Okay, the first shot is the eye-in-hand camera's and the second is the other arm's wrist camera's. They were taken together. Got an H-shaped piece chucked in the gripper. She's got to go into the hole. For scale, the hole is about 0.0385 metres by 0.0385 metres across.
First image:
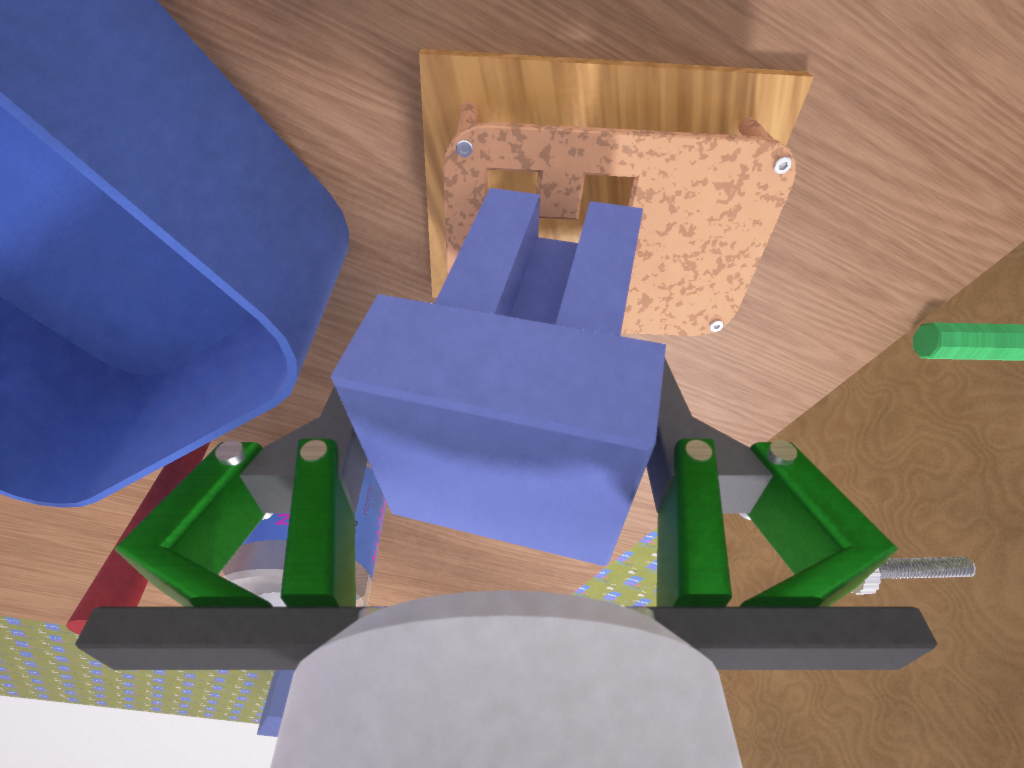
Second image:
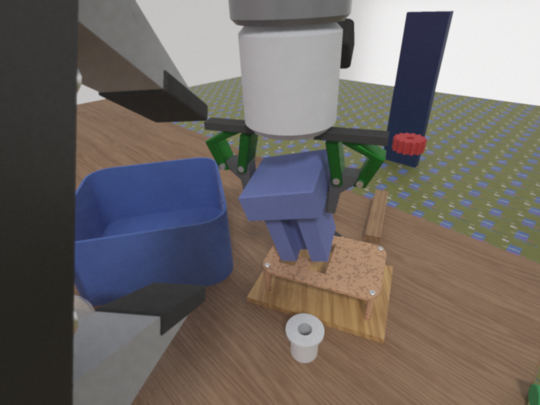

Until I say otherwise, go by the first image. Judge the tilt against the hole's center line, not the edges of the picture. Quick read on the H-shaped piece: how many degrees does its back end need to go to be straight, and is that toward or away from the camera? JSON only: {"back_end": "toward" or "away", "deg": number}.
{"back_end": "toward", "deg": 5.5}
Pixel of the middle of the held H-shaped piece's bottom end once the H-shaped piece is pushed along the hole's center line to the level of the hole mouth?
[558, 241]
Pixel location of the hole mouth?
[553, 241]
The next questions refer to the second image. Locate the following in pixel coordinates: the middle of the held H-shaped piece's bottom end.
[309, 244]
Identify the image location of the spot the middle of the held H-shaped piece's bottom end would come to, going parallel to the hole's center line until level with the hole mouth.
[309, 252]
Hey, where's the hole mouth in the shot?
[307, 252]
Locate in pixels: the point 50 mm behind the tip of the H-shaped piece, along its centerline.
[292, 196]
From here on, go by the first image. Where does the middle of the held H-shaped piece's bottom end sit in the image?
[560, 257]
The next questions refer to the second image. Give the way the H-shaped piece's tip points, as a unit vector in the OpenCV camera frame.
[0.32, 0.78, 0.53]
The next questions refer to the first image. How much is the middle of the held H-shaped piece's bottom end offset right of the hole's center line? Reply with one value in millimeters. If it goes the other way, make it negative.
+1.3
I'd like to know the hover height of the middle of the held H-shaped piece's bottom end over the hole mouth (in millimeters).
8.4 mm
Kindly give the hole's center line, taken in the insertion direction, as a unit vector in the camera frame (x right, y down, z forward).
[0.00, -0.70, 0.71]
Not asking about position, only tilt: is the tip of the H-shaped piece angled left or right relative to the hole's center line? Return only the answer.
right
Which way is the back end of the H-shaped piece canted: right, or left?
It's canted left.
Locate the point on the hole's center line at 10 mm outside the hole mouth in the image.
[556, 259]
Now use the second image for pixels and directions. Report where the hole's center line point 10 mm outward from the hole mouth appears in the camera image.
[308, 242]
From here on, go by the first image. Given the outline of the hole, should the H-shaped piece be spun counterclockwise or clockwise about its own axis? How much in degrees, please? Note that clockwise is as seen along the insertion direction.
clockwise, 3.0 deg
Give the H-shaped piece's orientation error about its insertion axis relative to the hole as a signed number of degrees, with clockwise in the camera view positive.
-3.0°
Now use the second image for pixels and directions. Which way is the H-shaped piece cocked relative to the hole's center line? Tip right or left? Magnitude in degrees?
right, 16.1 deg
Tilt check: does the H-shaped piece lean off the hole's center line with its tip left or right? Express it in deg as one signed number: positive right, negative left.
+16.1
